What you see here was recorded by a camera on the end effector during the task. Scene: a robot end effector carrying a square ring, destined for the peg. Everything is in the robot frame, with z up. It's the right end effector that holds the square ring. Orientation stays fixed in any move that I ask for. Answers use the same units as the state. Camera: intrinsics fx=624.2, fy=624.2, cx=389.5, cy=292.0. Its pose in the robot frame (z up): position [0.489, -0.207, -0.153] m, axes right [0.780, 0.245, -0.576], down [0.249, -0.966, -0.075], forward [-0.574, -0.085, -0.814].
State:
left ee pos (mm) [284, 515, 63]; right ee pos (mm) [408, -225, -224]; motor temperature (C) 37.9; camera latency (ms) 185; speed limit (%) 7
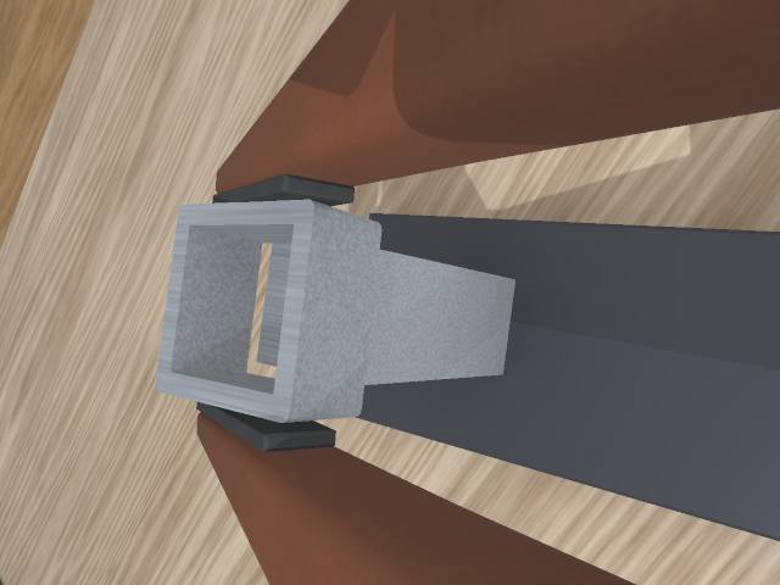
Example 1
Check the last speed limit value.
7%

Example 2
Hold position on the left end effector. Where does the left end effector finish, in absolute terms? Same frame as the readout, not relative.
[284, 515, 63]

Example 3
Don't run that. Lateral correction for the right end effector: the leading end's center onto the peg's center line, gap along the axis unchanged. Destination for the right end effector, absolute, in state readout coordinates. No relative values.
[408, -224, -224]
